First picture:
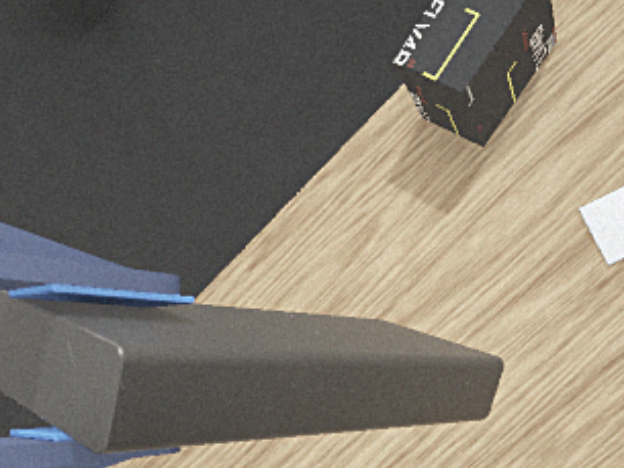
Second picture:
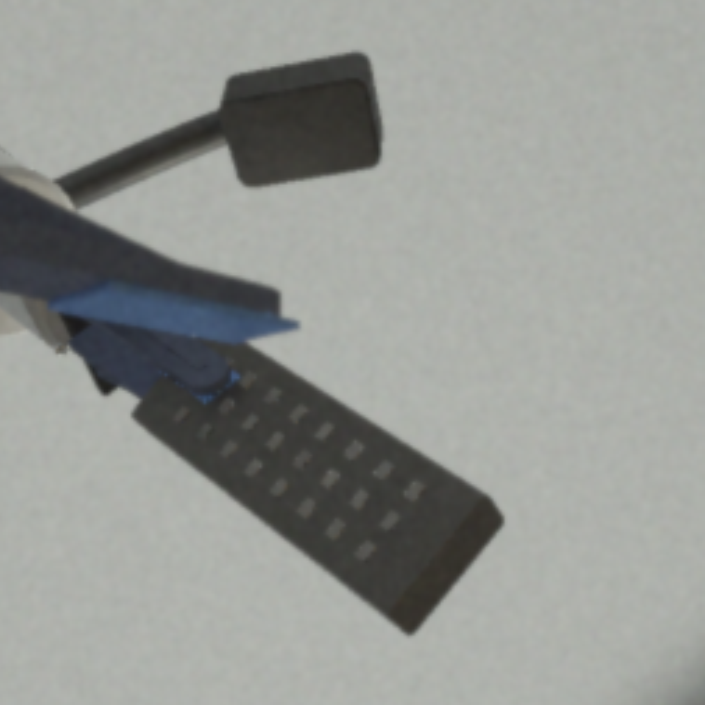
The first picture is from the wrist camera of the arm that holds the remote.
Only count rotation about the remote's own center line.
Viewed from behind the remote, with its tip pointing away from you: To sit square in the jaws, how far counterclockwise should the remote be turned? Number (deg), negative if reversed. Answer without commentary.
18
